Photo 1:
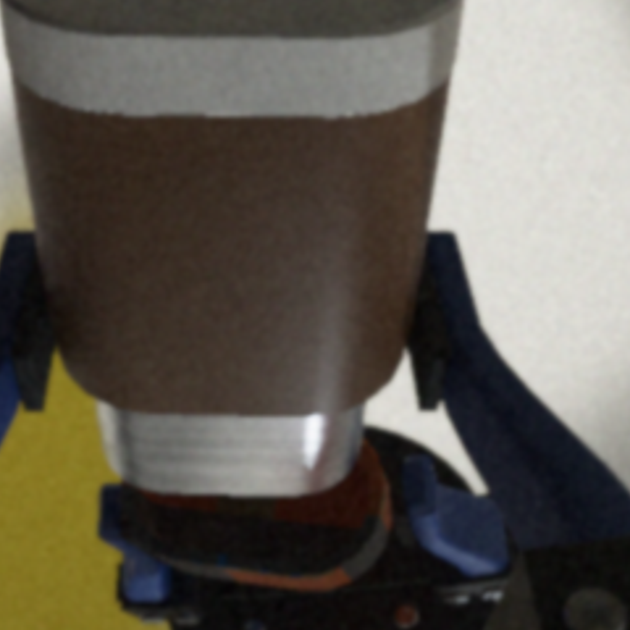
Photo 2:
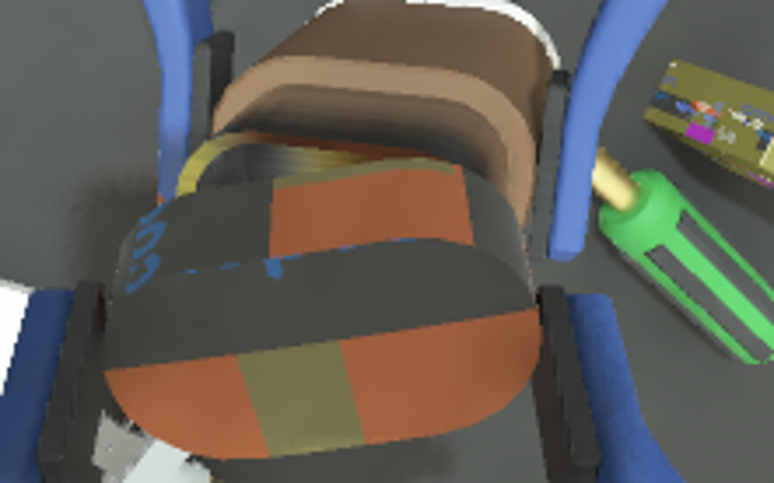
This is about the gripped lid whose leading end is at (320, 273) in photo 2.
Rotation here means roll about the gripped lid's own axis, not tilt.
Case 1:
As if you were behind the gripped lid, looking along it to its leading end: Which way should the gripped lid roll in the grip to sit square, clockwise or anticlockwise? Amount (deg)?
clockwise, 12°
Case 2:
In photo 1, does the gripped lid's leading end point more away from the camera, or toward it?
toward
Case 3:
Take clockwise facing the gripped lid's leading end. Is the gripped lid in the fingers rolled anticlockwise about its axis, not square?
no
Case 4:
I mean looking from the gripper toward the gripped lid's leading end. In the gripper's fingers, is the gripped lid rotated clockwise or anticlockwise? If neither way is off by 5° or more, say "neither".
anticlockwise
